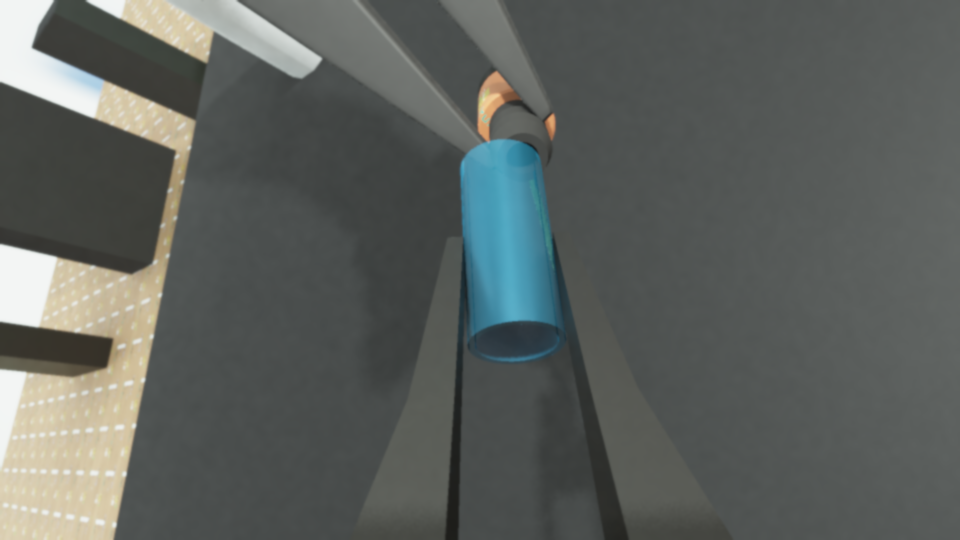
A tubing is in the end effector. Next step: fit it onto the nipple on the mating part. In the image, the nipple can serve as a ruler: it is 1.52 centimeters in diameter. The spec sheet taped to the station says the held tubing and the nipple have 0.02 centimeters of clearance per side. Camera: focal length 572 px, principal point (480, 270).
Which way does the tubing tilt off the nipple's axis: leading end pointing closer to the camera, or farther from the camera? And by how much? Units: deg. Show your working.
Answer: If it were straight, the tubing would be seen about 19° from end-on
It's seen about 47° from end-on
Its tail end leans 47 - 19 = 28° farther from the camera, so its leading end points closer to the camera
Answer: 28° closer

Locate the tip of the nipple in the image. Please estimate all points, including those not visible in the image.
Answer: (522, 158)

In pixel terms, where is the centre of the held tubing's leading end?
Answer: (500, 168)

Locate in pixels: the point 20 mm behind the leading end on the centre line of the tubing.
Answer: (507, 239)

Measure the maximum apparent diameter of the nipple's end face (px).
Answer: 51

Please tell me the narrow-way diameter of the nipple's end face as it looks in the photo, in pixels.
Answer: 48

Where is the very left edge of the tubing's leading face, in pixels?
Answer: (461, 173)

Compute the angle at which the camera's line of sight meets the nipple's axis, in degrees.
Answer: 19

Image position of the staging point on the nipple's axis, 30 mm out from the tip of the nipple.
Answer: (532, 209)

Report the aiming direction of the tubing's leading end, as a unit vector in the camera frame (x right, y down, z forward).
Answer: [-0.05, -0.84, 0.54]

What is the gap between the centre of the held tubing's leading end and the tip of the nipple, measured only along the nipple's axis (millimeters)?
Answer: 4.3

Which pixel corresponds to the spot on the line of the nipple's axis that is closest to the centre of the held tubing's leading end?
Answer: (523, 164)

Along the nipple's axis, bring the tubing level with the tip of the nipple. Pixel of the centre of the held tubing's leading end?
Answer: (500, 161)

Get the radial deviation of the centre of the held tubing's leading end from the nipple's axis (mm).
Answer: 5.3
